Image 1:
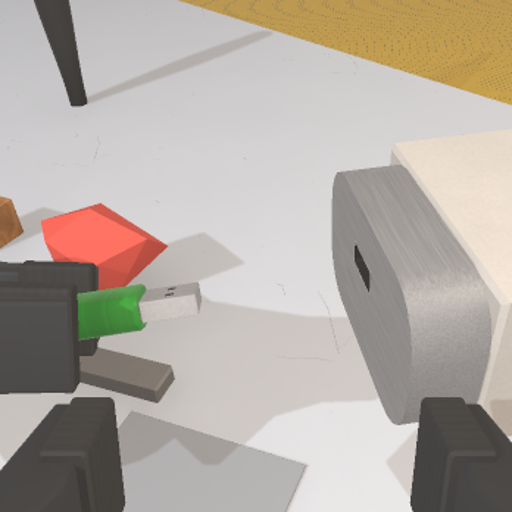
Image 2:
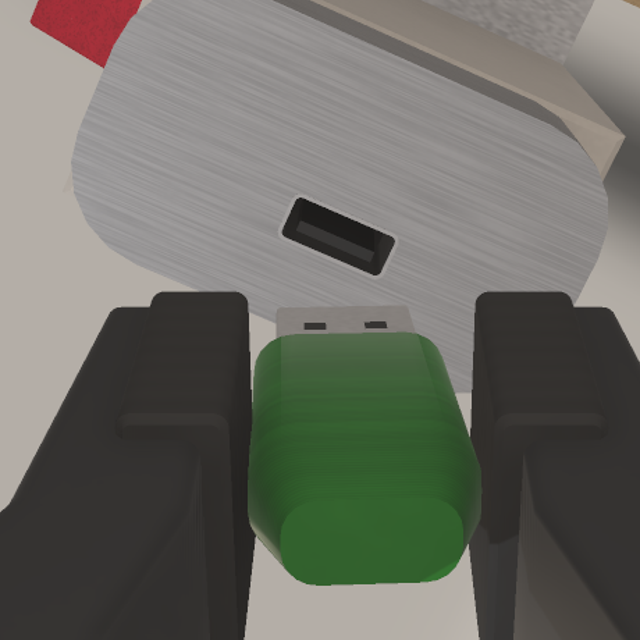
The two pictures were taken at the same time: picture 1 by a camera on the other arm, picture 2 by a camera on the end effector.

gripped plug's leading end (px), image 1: (198, 297)
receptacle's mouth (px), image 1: (362, 267)
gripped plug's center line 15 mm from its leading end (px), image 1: (130, 308)
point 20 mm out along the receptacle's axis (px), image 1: (271, 279)
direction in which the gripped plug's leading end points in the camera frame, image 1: [0.99, -0.15, 0.01]
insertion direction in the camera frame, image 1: [0.99, -0.14, 0.07]
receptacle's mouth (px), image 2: (338, 236)
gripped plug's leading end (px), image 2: (342, 329)
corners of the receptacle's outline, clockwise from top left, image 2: (297, 195), (396, 238), (378, 277), (279, 234)
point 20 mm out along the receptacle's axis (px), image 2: (335, 292)
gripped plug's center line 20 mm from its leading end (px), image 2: (354, 413)
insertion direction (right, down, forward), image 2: [0.00, -0.22, 0.98]
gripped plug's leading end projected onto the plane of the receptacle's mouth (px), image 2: (346, 220)
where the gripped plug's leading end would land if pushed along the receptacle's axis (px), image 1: (361, 275)
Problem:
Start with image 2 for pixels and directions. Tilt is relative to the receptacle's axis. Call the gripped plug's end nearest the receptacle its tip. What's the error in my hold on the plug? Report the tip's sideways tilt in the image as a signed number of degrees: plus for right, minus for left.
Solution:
-3°
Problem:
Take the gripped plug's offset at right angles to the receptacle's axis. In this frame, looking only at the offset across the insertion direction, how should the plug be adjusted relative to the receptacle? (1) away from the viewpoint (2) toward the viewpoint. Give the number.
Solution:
1
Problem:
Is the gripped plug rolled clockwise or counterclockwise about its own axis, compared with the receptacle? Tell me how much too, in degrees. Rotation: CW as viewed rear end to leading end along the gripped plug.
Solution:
24 degrees counterclockwise
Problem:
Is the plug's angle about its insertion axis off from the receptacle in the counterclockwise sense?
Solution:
Yes.
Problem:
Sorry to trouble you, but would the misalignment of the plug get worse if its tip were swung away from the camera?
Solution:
Yes
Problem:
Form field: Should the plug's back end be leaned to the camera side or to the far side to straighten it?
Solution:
The back end should be leaned 2° to the far side.
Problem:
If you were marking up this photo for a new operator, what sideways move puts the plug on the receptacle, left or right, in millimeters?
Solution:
Left, 0.8 mm
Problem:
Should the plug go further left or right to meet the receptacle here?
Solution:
left
